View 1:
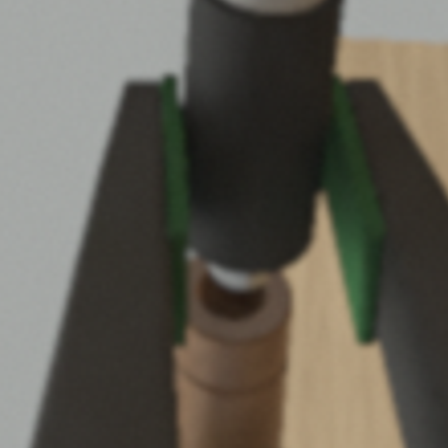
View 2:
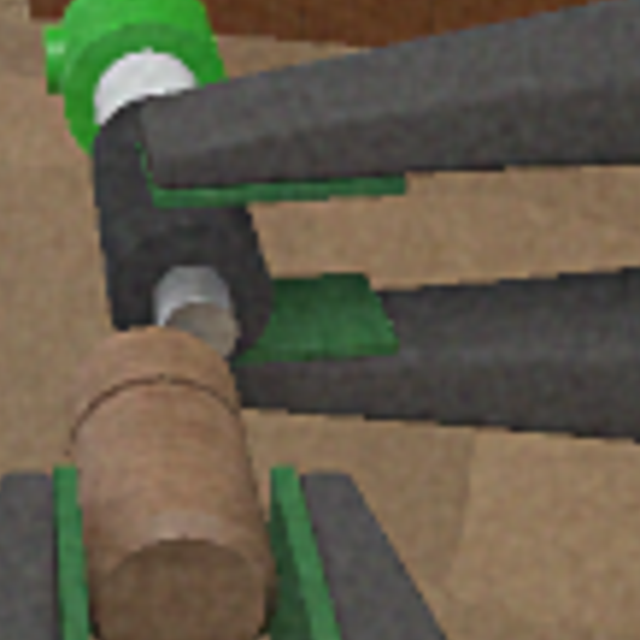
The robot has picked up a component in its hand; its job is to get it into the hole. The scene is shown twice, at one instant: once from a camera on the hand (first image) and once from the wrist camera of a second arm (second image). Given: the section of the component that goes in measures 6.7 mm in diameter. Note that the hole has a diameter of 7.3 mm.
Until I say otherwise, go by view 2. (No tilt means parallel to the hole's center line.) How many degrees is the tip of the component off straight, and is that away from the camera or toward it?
2.0°, toward the camera

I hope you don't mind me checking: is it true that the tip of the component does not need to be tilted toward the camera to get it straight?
Yes

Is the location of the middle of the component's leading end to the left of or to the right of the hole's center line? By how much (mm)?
5 mm right

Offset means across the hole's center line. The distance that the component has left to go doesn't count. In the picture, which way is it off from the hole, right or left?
right
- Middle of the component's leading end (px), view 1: (240, 263)
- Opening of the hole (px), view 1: (232, 291)
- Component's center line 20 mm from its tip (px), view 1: (255, 108)
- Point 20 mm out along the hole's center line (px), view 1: (238, 147)
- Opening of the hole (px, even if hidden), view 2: (150, 398)
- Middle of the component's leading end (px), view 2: (198, 335)
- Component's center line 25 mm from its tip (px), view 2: (169, 203)
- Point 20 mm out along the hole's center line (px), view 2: (131, 269)
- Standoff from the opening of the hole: 9 mm
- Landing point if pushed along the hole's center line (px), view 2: (211, 397)
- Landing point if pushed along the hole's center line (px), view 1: (237, 327)
